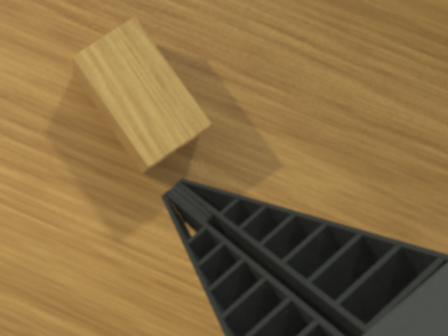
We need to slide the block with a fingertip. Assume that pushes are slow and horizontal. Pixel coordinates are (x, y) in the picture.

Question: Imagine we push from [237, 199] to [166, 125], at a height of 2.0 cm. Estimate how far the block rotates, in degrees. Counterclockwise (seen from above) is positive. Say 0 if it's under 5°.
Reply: 0
